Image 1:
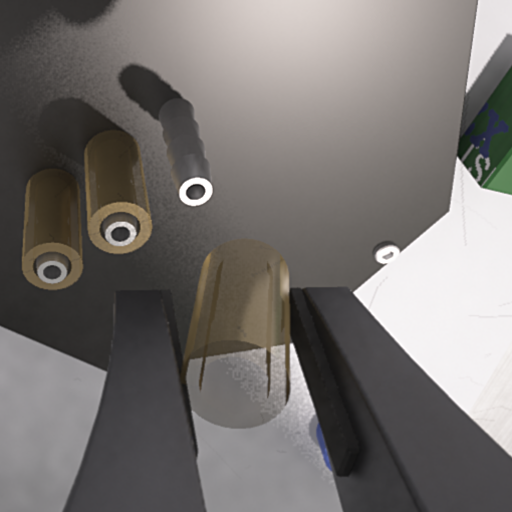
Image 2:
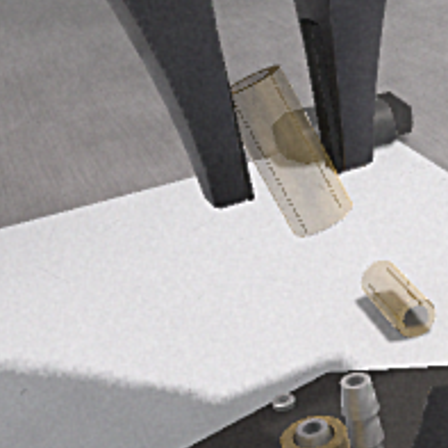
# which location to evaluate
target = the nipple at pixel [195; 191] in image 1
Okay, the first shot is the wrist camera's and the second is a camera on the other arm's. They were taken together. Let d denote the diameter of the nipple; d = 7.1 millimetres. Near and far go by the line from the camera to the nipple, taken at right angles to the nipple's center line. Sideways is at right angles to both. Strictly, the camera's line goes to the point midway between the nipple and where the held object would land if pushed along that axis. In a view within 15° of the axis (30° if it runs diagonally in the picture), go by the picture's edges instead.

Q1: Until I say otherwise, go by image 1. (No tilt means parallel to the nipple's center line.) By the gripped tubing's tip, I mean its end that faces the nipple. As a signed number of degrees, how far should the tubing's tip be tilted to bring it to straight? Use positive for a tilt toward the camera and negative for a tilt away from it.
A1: +16.2°
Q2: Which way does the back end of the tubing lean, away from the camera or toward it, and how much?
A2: Toward the camera, 16.2 degrees.
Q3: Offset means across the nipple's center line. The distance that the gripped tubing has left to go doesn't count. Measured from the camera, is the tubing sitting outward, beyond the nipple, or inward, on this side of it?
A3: Inward
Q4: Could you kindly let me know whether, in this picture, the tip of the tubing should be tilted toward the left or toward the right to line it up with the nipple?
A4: The tip should be tilted toward the left.
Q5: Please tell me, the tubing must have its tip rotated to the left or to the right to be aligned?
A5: To the left.
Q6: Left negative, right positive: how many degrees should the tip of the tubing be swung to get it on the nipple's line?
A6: -9.8°
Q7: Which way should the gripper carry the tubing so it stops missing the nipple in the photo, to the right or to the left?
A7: It should carry it to the left.
